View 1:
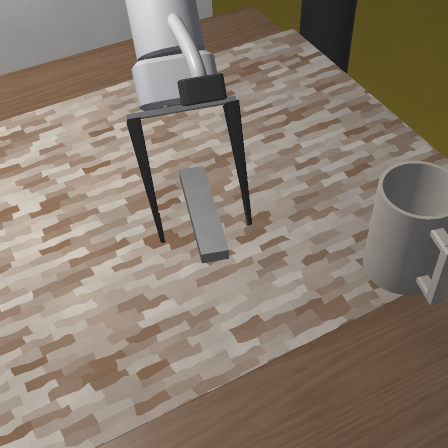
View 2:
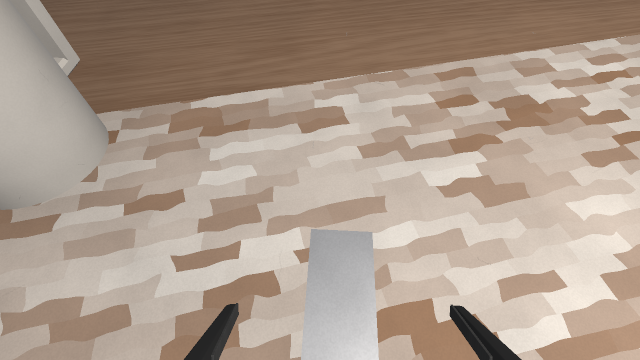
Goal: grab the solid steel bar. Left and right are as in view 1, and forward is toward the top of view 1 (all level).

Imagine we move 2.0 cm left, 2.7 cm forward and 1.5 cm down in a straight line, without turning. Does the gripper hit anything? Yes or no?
Yes
